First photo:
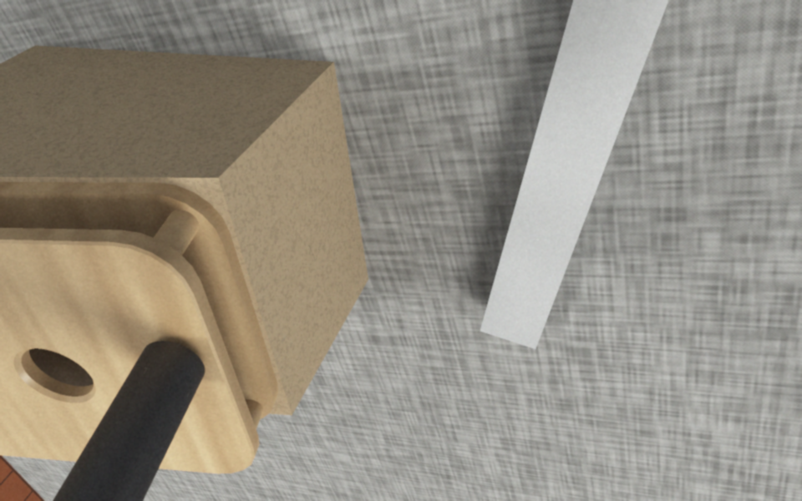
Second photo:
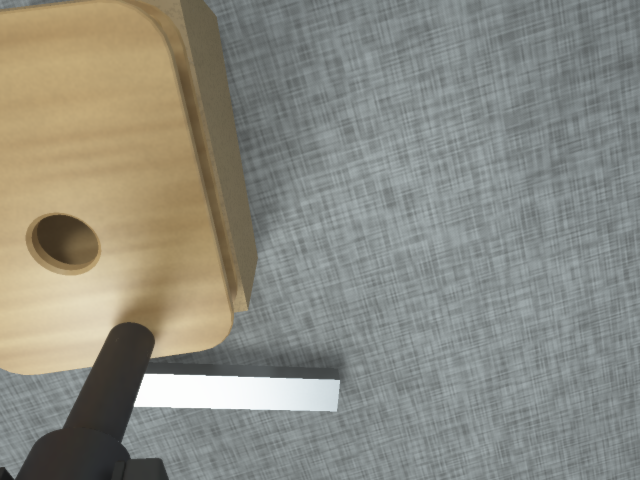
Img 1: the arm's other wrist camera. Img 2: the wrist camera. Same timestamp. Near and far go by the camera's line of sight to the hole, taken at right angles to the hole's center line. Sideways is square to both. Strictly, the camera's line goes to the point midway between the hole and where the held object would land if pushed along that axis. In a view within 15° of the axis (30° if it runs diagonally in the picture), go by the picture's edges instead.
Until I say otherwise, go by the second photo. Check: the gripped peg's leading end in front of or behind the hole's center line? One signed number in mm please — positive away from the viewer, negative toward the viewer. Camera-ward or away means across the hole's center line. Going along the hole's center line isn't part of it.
14.8

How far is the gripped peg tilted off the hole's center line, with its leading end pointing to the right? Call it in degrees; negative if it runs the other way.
0

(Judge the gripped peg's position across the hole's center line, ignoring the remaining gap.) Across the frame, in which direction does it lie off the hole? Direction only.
right

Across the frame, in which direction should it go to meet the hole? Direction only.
left

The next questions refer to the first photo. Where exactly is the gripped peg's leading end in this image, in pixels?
(174, 362)

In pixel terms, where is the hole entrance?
(55, 376)

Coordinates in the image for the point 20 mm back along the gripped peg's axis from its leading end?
(115, 470)

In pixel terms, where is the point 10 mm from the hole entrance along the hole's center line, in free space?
(21, 423)

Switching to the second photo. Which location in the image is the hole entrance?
(63, 245)

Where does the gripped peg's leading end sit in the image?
(131, 340)

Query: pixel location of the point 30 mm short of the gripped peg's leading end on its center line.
(86, 449)

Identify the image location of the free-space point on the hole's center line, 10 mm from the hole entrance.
(43, 269)

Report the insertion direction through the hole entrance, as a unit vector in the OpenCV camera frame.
[-0.09, -0.45, 0.89]

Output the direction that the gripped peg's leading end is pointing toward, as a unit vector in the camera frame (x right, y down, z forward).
[-0.09, -0.45, 0.89]

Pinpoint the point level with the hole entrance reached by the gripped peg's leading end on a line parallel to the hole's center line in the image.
(133, 337)

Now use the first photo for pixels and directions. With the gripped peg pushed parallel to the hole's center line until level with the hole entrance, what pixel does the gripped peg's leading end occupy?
(176, 357)
